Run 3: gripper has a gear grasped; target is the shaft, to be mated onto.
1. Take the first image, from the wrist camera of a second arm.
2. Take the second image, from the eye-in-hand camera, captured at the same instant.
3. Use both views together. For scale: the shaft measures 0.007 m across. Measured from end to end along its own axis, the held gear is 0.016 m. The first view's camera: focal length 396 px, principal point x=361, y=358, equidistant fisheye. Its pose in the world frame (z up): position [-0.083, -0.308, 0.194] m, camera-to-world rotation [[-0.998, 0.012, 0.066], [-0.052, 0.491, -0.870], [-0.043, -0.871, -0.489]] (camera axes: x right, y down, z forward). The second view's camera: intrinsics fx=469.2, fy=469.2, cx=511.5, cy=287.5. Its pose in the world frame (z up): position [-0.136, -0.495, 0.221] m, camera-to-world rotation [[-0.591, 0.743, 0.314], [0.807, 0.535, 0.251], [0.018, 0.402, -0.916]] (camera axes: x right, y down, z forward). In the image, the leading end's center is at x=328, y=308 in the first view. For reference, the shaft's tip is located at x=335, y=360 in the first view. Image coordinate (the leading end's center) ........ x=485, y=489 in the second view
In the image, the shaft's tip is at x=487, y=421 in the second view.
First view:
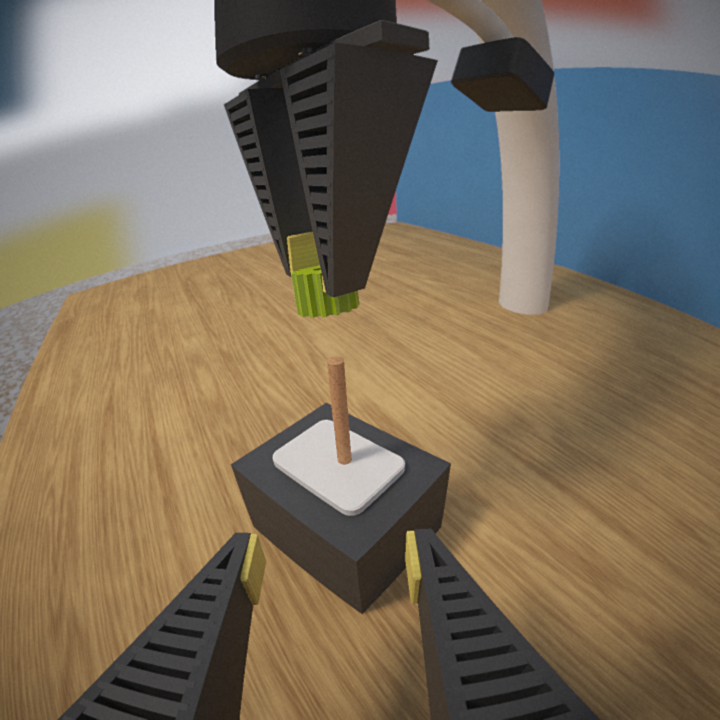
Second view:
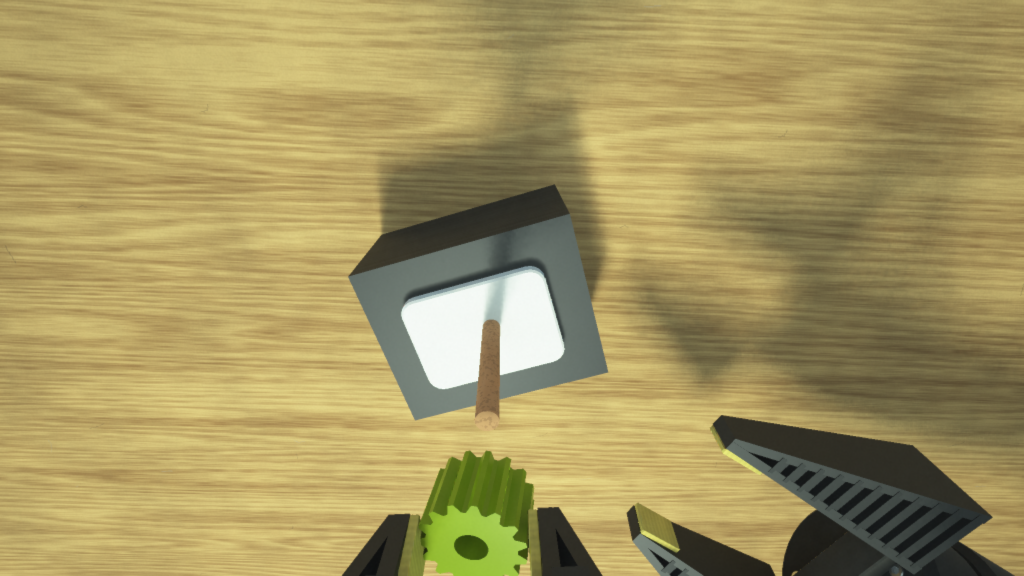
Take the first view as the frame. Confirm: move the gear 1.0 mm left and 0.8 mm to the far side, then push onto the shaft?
No. That move goes the wrong way. Swing the gear's rear end 3° right and 8° to the near side, pivoting on its leading end. Shift the gear 1.0 mm right and 0.8 mm to the far side. Then guide it straight on.
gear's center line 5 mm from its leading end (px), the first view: x=326, y=296
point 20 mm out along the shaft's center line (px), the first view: x=331, y=315
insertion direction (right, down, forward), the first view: [0.04, 0.87, 0.49]
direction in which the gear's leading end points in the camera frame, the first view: [0.12, 0.92, 0.36]
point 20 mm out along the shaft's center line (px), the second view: x=484, y=475
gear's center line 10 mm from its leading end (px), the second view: x=476, y=524
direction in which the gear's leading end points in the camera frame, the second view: [0.14, -0.39, 0.91]
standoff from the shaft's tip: 23.1 mm
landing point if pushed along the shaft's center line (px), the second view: x=488, y=424
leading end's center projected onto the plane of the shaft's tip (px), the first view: x=333, y=361
